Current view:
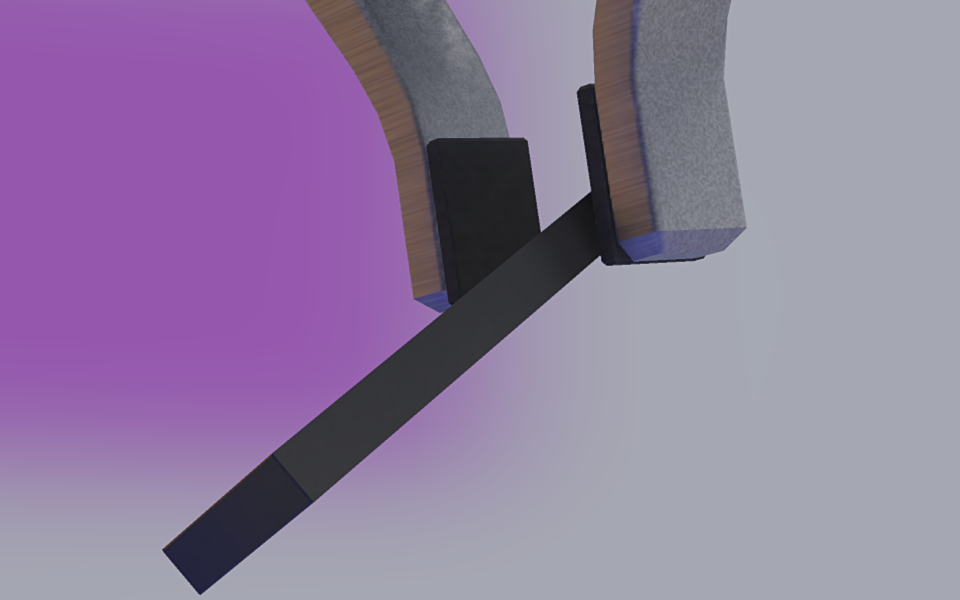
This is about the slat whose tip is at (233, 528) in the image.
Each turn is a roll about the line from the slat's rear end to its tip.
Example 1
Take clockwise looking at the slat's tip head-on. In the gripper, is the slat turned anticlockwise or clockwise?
anticlockwise
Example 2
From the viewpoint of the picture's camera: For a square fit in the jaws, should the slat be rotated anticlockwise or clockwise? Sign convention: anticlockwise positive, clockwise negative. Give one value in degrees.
-16
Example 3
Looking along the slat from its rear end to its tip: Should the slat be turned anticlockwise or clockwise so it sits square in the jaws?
anticlockwise
